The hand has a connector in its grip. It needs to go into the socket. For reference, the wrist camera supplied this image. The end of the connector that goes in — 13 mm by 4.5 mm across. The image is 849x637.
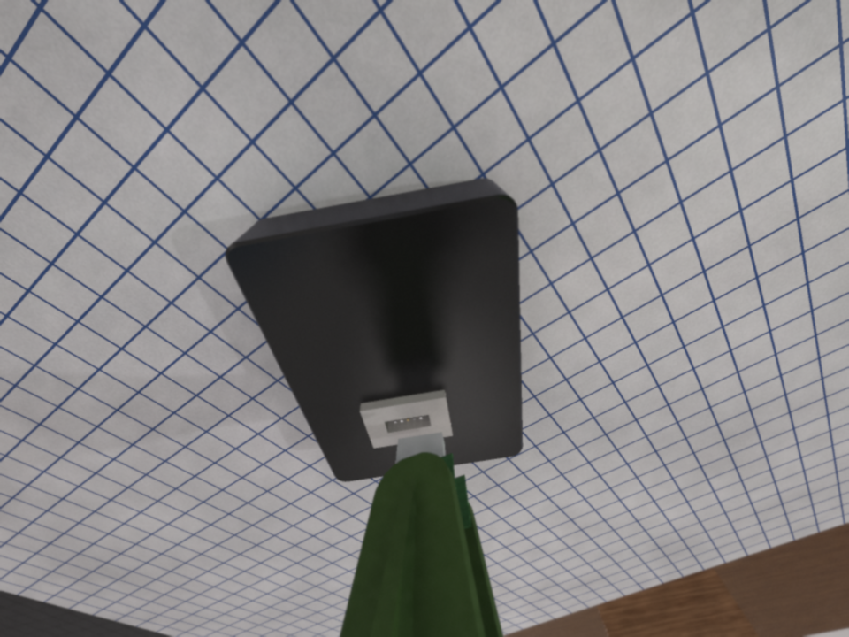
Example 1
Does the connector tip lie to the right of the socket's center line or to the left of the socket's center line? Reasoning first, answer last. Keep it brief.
Tip at (421, 440), socket at (408, 424)
Gap along the axis ≈ 5.4 mm
Pushed straight in, it lands at (420, 426)
Its miss has a component of 12.3 px right
Scale that way ≈ 3.28 px/mm
Offset = 12.3 / 3.28 = 3.8 mm
=> right
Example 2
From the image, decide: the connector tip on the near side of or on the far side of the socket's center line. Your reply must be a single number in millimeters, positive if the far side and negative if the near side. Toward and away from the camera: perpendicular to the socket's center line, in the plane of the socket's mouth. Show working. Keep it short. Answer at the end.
Tip at (421, 440), socket at (408, 424)
Gap along the axis ≈ 5.4 mm
Pushed straight in, it lands at (420, 426)
Its miss has a component of 2.8 px to the far side
Scale that way ≈ 2.25 px/mm
Offset = 2.8 / 2.25 = 1.2 mm
=> 1.2
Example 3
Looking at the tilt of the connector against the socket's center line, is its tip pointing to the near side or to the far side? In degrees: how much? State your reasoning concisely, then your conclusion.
If it were straight, the connector would be seen about 51° from end-on
It's seen about 43° from end-on
Its back end leans 51 - 43 = 8° to the near side, so its tip points to the far side
=> 8° to the far side
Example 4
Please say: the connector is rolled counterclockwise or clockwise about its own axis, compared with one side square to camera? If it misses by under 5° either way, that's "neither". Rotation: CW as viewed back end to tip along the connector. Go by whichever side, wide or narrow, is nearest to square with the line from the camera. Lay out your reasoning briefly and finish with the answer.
Across its tip, its midline runs from (399, 443) to (443, 437)
Square to the camera, that would run from (399, 440) to (443, 440)
So it's rolled about 12° counterclockwise
=> counterclockwise
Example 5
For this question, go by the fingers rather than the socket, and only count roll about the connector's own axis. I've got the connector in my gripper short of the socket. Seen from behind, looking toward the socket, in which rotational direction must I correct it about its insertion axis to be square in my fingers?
Counter-clockwise
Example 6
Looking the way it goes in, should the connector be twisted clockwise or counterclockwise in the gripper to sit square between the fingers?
It should be twisted counterclockwise in the gripper.
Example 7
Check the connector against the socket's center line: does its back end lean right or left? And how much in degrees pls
3° left
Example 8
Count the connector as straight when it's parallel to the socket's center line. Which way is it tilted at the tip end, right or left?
right
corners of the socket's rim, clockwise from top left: (384, 421), (428, 414), (431, 426), (387, 433)
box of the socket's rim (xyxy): [384, 414, 431, 433]
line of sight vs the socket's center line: 49°
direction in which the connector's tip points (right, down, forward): [0.00, -0.40, 0.92]
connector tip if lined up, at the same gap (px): (408, 438)
